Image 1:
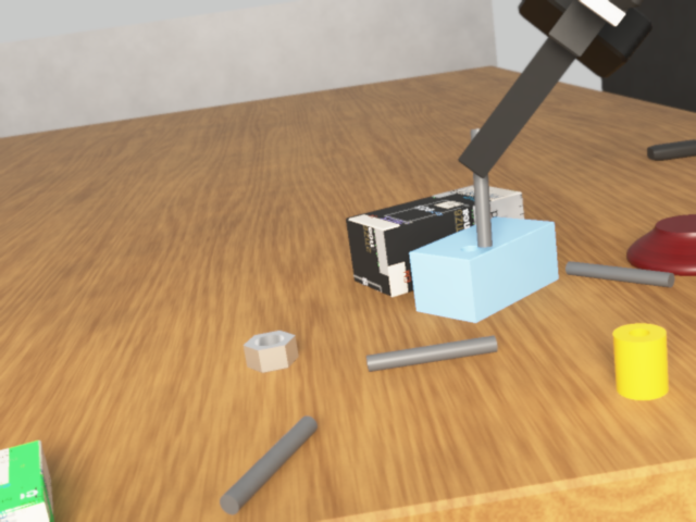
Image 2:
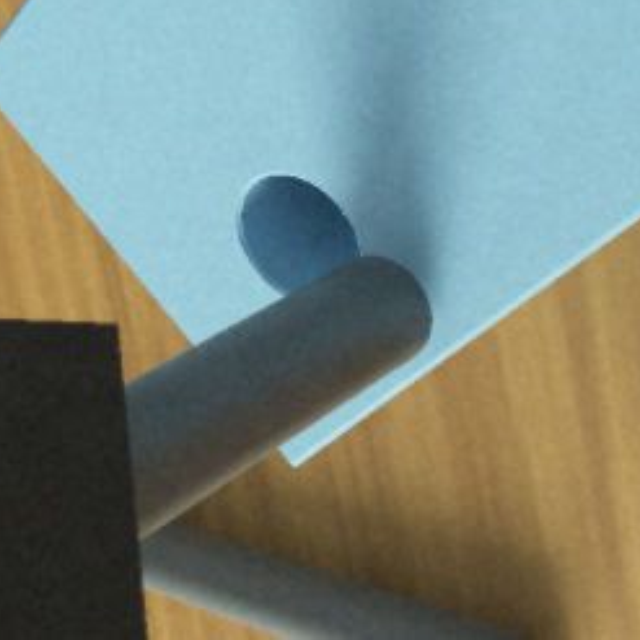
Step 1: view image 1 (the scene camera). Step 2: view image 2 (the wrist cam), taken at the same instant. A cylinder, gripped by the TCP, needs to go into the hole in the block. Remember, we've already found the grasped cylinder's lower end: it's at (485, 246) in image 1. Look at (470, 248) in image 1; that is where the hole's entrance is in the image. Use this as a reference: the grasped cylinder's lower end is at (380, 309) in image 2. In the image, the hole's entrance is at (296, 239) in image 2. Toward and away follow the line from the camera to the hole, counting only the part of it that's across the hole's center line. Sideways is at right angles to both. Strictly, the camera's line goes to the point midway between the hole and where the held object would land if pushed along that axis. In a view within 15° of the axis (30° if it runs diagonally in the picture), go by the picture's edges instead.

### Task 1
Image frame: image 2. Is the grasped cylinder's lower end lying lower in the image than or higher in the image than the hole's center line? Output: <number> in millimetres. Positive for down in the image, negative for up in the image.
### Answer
6.3

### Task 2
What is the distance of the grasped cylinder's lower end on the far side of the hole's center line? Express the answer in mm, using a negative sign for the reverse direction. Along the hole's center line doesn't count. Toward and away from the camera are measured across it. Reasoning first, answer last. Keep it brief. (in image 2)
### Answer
Image 2: tip at (380, 309), hole at (296, 239)
Image 1: tip at (485, 246), hole at (470, 248)
Let g be the gap along the axis, d the offset away from image 2's camera, and s the offset downward in image 2
s ≈ 6.3 mm
In image 2 it looks -1.3 mm out along the axis: 0.7 g + 0.71 d - 0.03 s = -1.3
In image 1 it looks 0.2 mm out along the axis: 0.96 g - 0.21 d - 0.18 s = 0.2
Solving: g = 0.9 mm, d = -2.4 mm
So: -2.4

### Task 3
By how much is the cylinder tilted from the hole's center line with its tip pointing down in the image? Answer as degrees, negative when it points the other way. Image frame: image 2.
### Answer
6

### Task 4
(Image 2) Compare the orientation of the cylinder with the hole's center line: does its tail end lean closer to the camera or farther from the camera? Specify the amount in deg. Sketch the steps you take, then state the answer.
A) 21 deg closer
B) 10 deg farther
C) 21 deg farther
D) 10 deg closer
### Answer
If it were straight, the cylinder would be seen about 44° from end-on
It's seen about 34° from end-on
Its tail end leans 44 - 34 = 10° closer to the camera, so its tip points farther from the camera
So: D
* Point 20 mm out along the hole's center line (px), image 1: (466, 205)
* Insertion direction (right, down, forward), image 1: [0.14, 0.95, 0.27]
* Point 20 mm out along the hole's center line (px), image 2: (96, 395)
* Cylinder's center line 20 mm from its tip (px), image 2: (196, 420)
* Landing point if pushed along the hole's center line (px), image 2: (387, 303)
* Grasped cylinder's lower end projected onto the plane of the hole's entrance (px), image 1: (485, 248)
